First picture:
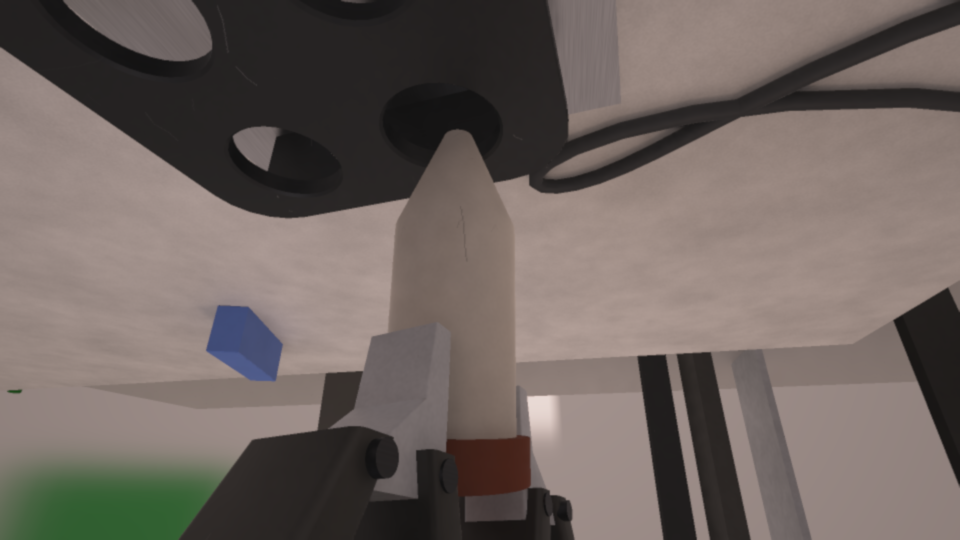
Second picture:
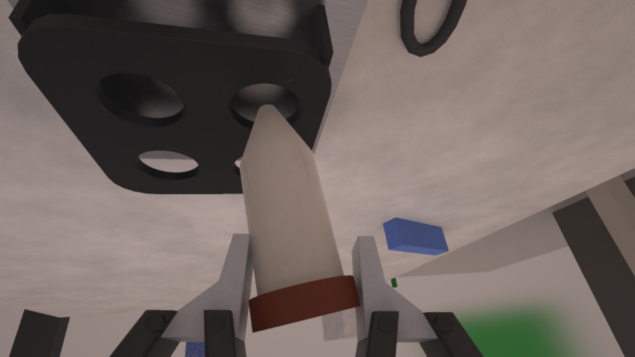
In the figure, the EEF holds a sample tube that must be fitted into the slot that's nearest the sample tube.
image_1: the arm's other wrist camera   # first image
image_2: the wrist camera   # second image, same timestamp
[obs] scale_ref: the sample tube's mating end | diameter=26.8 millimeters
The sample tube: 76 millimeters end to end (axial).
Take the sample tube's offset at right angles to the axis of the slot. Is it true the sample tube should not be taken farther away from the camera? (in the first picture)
No
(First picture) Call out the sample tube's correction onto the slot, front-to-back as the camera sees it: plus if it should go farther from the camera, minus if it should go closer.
+1.7 mm
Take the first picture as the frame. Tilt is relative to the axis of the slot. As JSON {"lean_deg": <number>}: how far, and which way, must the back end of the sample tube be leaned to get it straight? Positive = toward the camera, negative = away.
{"lean_deg": 8.2}
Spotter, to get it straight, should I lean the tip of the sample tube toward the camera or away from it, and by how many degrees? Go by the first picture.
Away from the camera, 8.2°
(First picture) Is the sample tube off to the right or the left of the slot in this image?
The right
